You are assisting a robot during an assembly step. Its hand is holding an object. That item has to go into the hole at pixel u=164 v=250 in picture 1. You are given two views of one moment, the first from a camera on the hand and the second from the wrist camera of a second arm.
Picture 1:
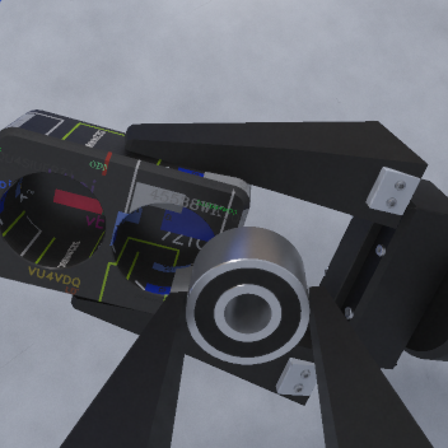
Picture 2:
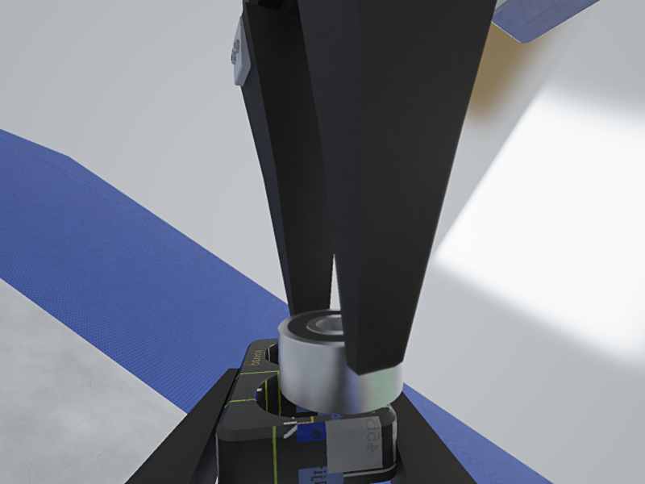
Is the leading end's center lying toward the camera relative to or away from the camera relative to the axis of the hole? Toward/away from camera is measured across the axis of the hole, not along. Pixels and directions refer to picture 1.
toward
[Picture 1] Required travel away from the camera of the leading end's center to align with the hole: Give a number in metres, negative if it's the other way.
+0.008
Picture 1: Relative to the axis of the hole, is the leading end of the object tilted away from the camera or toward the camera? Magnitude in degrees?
away, 0.4°
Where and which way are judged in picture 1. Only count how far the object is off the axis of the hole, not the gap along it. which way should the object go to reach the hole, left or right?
left
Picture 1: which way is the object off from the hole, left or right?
right
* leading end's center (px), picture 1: [248, 276]
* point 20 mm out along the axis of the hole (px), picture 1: [153, 286]
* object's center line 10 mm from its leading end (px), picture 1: [248, 296]
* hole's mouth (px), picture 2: [303, 388]
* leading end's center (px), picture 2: [340, 378]
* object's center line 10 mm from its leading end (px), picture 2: [339, 347]
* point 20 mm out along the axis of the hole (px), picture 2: [302, 340]
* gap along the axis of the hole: 0.017 m
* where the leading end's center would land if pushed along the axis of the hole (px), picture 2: [342, 432]
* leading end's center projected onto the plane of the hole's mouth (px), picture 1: [250, 246]
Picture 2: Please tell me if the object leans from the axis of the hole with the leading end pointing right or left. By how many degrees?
left, 0.6°
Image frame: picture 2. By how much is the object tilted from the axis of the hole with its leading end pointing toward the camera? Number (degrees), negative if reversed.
-0.7
